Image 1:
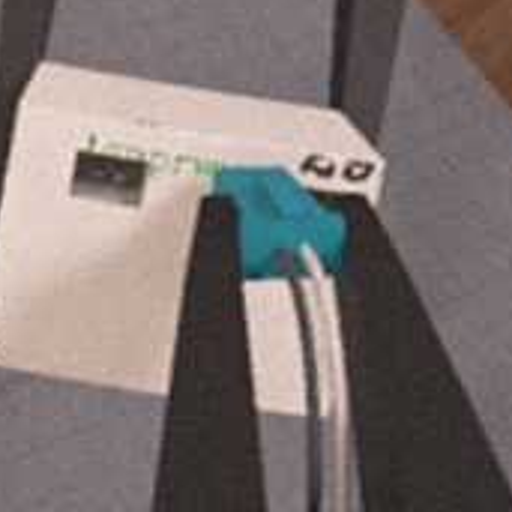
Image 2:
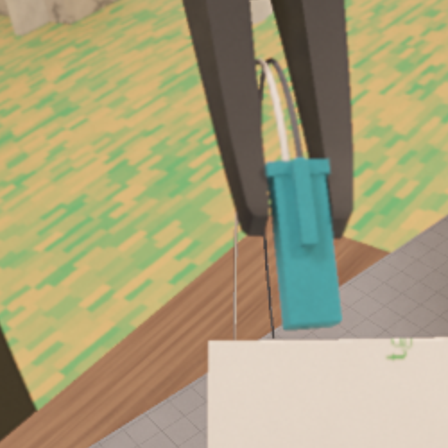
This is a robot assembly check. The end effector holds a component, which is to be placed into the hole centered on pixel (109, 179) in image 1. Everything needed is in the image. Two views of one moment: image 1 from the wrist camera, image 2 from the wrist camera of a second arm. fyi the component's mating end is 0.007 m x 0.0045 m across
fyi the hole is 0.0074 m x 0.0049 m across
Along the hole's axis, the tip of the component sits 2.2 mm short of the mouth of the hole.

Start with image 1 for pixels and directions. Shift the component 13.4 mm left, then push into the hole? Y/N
No. Tilt the component's rear end 5° left, pivoting on its leading end. Twist it 10° clockwise, as seen from its rear end. Then make that move, and guide it straight in.
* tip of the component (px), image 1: (247, 188)
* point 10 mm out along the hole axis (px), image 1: (107, 202)
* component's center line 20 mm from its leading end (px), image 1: (287, 243)
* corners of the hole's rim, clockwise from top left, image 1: (76, 148), (150, 161), (141, 208), (67, 196)
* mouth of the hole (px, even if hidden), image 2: (410, 343)
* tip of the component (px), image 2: (312, 327)
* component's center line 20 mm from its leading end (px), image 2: (295, 181)
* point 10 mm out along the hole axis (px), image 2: (407, 270)
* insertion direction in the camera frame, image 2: [-0.01, 0.98, -0.21]
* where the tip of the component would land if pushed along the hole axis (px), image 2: (312, 343)
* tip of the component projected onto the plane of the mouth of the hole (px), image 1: (245, 183)
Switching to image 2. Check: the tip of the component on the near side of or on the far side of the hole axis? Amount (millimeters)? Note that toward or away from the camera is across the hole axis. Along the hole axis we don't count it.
near side, 3.6 mm
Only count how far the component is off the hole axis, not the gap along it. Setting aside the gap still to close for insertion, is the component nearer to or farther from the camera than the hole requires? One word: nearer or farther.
nearer
